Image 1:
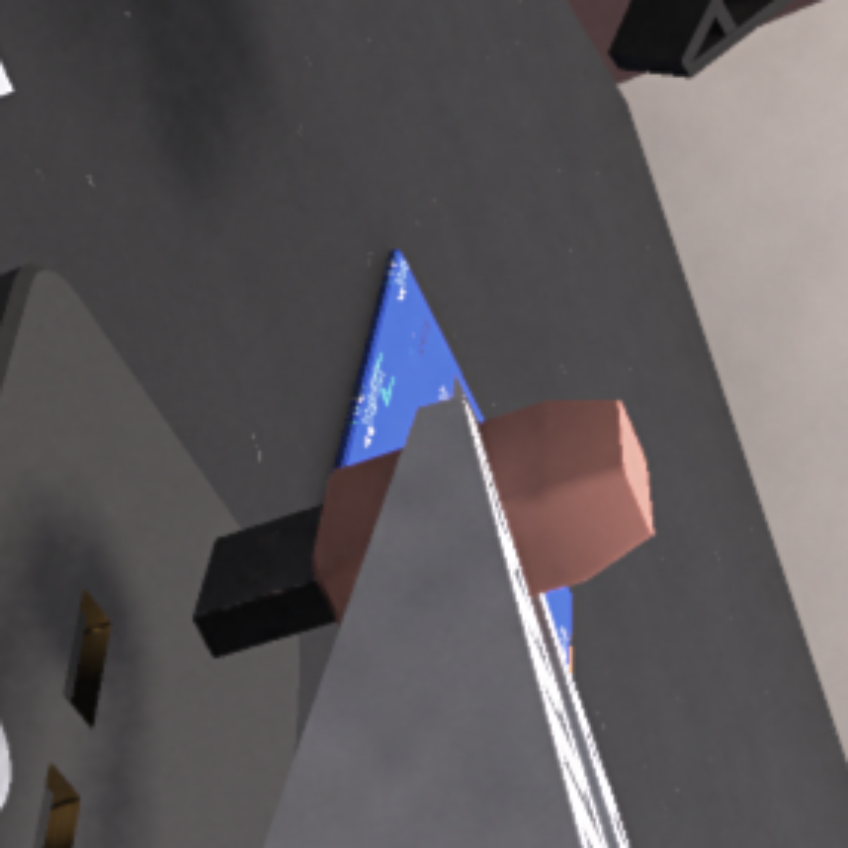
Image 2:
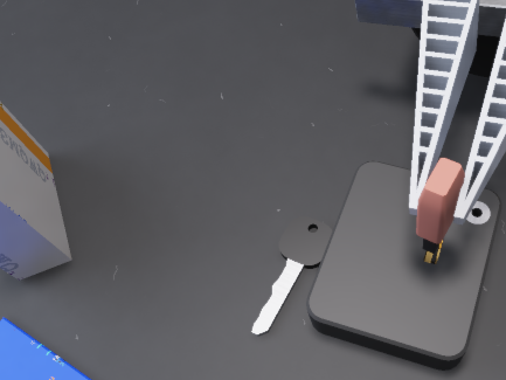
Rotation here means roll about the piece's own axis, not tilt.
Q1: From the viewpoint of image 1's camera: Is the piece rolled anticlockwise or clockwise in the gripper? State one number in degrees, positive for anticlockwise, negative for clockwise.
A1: -11

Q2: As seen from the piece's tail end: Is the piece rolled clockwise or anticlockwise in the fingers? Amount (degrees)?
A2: 11° clockwise
